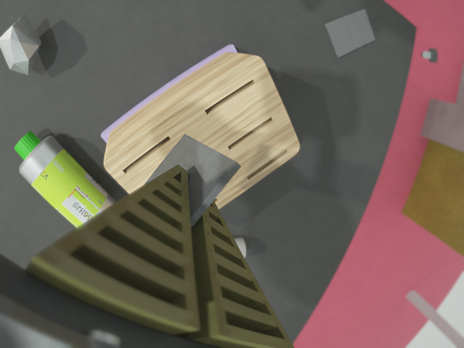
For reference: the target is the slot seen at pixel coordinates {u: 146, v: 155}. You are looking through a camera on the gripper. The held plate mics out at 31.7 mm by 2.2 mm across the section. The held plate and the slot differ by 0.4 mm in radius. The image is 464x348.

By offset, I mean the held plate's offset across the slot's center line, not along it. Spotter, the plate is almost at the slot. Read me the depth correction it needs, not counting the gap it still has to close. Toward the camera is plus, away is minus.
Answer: -7.0 mm
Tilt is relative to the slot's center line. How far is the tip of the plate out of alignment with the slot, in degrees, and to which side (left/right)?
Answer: 5 degrees, left
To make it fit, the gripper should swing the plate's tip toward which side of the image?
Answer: Right
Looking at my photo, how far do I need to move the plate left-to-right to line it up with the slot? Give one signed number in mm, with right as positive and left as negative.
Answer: -7.7 mm
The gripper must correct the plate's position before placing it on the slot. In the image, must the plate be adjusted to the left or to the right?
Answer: To the left
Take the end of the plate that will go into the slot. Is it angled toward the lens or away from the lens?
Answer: Away from the lens
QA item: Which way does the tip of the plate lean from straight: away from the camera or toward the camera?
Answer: The tip leans 11° away from the camera.
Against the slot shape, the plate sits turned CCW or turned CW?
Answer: CCW
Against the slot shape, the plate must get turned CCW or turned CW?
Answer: CW
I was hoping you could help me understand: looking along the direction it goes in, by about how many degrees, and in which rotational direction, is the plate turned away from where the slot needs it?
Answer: 13° counterclockwise
